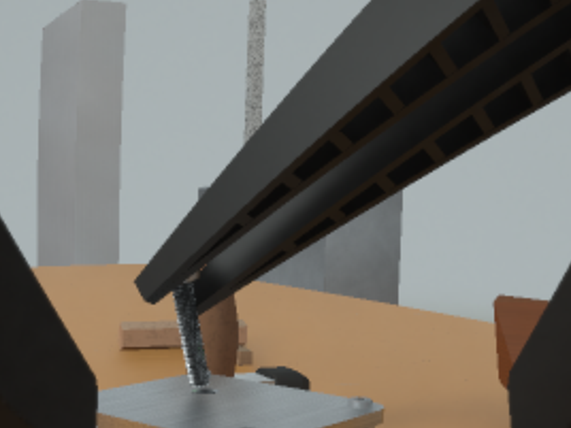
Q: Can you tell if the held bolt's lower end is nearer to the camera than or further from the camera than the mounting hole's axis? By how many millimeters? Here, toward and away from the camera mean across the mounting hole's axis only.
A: Hard to tell from this view: probably between 3.0 mm nearer and 8.0 mm further. A closer look or another angle would help.

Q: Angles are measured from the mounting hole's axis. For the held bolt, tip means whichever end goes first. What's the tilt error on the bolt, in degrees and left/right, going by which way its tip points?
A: 10° right

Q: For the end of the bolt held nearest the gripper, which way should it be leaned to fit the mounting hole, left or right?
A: right

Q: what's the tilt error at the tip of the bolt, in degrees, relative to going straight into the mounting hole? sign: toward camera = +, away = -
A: -15°

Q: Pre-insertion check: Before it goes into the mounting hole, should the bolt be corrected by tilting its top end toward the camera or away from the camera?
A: Its top end should be tilted 15° away from the camera.
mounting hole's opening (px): [205, 391]
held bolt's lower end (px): [200, 383]
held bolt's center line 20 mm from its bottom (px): [185, 304]
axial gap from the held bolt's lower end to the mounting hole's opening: 1.7 mm
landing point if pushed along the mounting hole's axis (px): [199, 390]
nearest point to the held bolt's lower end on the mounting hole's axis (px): [205, 383]
